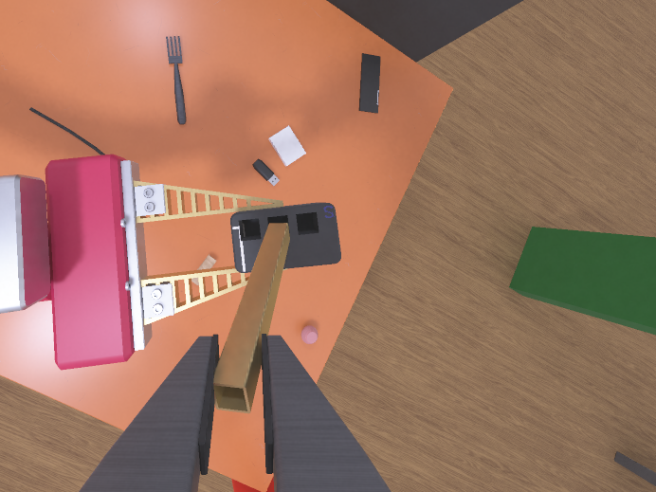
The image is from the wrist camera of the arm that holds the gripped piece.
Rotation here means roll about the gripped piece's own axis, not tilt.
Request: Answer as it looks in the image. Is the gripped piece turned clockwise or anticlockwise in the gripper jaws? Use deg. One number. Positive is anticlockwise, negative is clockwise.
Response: 8

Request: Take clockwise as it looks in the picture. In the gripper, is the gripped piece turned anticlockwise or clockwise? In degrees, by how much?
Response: 8 degrees anticlockwise
